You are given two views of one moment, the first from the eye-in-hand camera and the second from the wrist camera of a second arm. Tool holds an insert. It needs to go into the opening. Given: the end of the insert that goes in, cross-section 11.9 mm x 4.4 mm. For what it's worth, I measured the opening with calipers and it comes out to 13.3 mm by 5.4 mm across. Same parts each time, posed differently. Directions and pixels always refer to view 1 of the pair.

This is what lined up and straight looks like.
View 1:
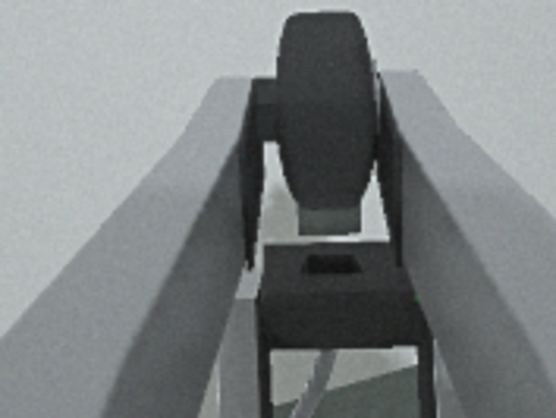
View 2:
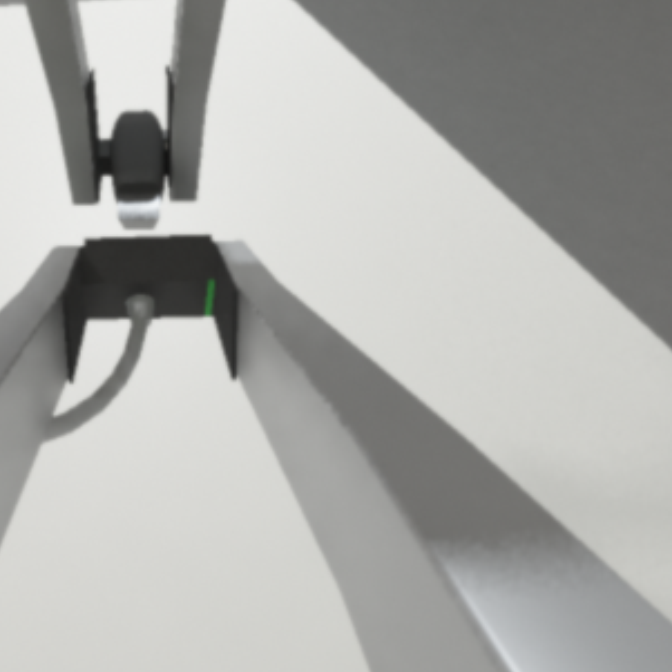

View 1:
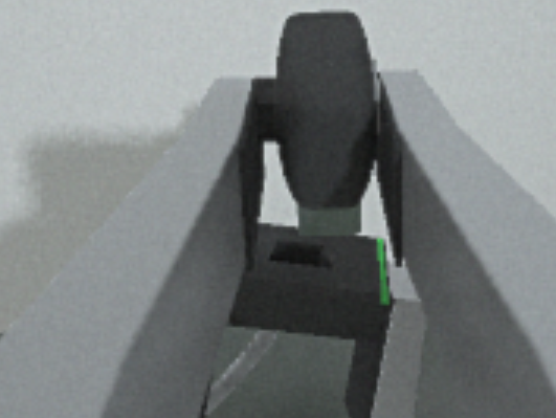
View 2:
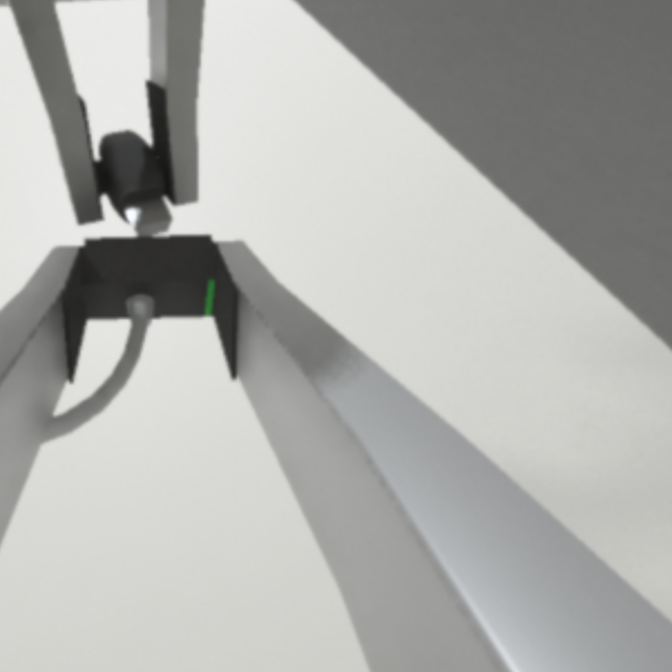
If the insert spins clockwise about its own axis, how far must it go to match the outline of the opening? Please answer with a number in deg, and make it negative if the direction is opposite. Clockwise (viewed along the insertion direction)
0

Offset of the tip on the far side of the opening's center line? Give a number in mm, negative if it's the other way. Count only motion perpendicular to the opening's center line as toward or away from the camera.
+1

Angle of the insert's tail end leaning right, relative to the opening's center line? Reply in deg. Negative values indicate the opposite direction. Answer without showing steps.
-15

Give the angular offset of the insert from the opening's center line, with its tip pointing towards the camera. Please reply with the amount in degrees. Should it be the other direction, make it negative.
+4

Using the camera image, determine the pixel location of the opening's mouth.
(300, 253)

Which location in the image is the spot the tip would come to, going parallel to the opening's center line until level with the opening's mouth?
(319, 254)

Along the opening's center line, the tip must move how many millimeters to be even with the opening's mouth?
9 mm

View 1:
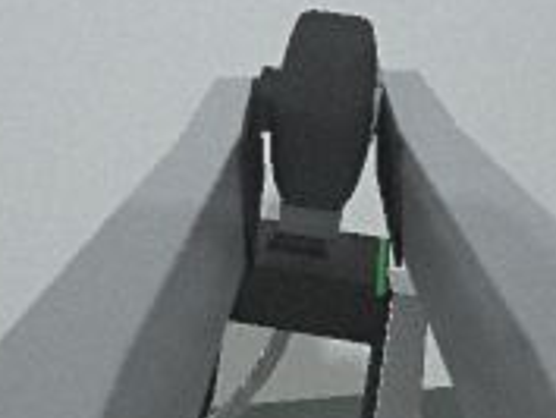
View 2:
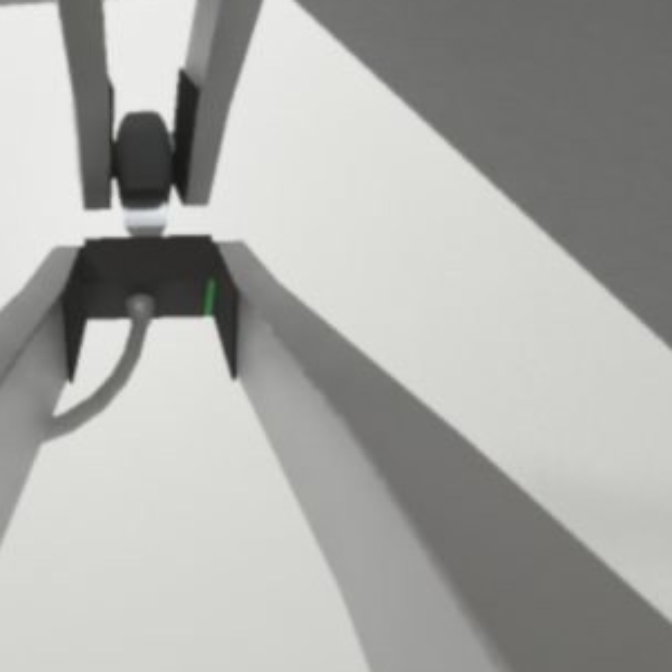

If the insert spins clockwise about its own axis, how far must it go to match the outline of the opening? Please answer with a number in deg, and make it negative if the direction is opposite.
0

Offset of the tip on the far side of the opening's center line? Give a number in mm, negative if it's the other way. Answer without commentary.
-1

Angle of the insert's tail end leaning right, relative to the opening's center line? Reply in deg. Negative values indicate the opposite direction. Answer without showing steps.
0

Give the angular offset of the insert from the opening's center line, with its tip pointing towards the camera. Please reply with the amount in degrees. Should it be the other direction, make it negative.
-2

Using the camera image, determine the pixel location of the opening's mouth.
(298, 245)

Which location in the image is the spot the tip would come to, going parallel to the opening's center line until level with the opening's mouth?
(306, 251)

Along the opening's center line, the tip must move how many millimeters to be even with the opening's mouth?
6 mm

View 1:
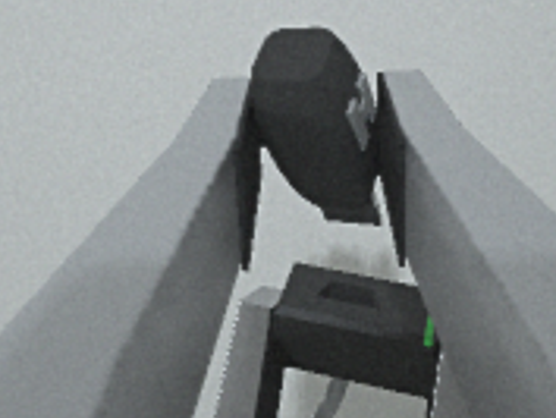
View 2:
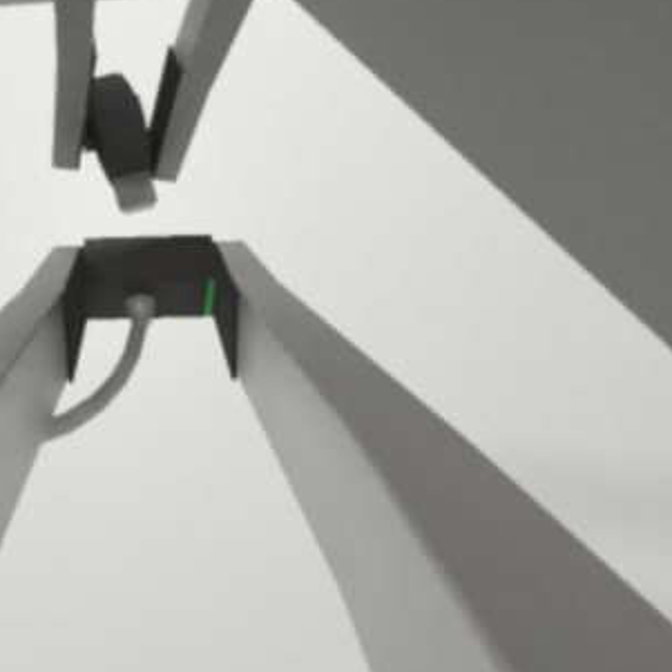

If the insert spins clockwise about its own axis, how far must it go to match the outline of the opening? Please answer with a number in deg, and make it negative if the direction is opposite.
-5

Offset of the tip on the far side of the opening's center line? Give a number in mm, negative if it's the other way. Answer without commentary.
+2

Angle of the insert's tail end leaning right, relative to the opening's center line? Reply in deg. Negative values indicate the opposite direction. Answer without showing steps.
-15

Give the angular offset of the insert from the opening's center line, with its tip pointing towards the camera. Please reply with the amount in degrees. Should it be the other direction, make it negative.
-17

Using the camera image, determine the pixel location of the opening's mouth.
(350, 293)

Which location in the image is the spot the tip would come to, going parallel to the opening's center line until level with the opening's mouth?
(352, 285)

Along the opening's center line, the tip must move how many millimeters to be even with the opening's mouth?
19 mm
